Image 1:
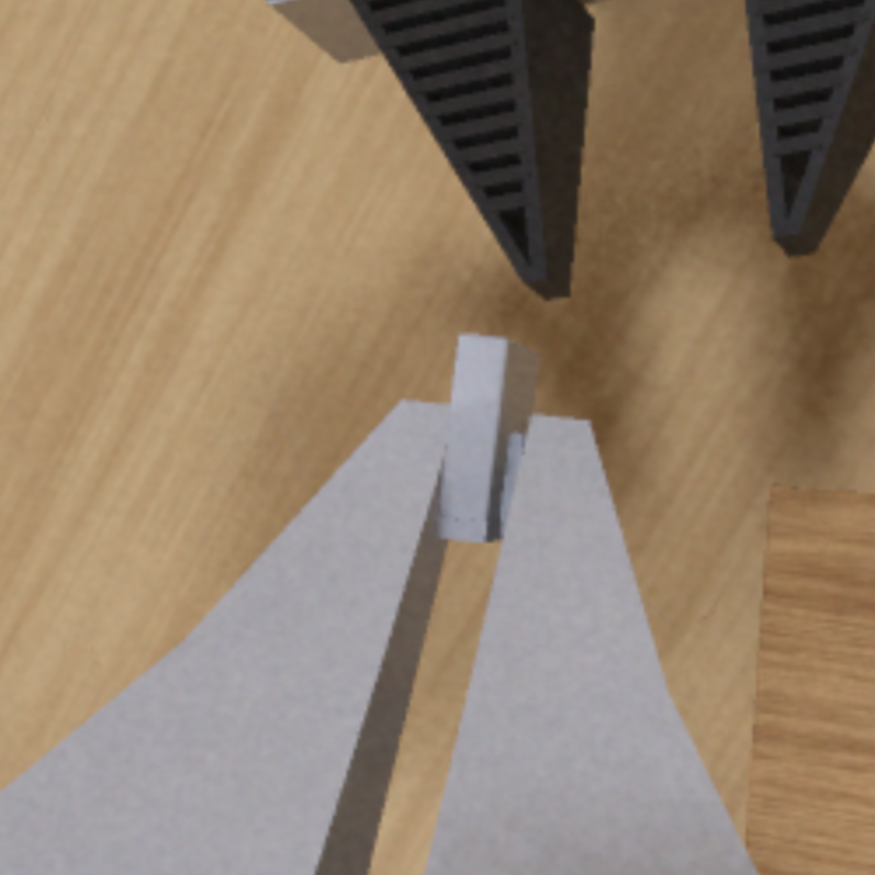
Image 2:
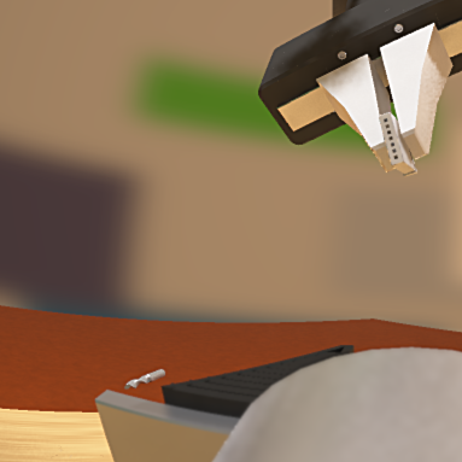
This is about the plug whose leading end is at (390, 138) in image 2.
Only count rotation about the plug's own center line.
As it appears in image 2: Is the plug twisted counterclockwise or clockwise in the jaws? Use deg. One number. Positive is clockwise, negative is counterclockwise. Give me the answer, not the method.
5
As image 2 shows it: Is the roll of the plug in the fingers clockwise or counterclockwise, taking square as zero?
Clockwise
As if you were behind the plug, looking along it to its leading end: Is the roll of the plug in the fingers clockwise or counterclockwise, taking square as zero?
Counterclockwise
